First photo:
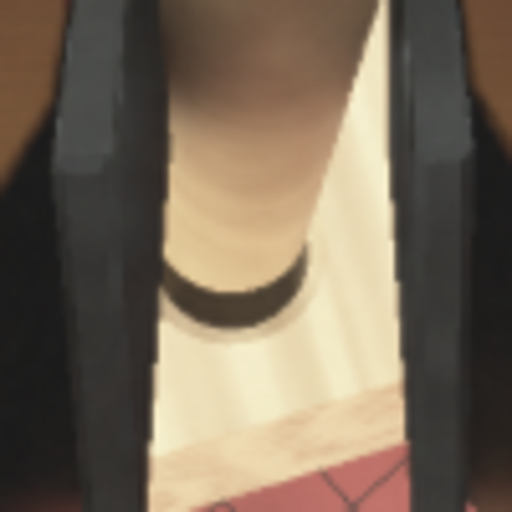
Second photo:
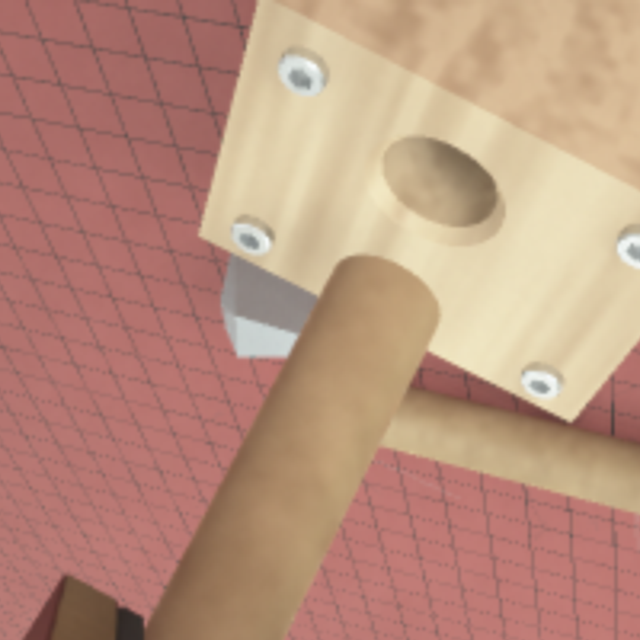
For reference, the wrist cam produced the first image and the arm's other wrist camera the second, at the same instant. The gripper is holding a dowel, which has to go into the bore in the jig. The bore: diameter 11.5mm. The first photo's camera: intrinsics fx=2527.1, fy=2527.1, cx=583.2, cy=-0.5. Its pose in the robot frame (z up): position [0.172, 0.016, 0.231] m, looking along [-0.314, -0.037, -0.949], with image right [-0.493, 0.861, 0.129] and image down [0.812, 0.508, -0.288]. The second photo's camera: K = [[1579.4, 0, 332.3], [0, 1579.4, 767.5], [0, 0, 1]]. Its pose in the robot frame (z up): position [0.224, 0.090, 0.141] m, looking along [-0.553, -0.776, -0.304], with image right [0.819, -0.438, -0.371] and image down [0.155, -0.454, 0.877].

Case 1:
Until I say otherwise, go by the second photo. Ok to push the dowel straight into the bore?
Yes. It's lined up and straight, so guide it straight in.
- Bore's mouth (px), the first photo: (231, 249)
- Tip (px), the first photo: (232, 215)
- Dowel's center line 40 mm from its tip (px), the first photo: (257, 62)
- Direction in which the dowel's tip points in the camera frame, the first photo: [-0.17, 0.29, 0.94]
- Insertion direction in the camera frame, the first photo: [-0.13, 0.29, 0.95]
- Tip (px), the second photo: (385, 297)
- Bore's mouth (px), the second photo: (434, 193)
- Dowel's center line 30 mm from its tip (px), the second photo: (247, 569)
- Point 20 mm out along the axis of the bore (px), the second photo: (355, 364)
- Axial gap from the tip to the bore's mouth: 1.24 cm
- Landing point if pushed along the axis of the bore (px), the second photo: (434, 192)
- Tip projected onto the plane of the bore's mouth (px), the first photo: (232, 250)
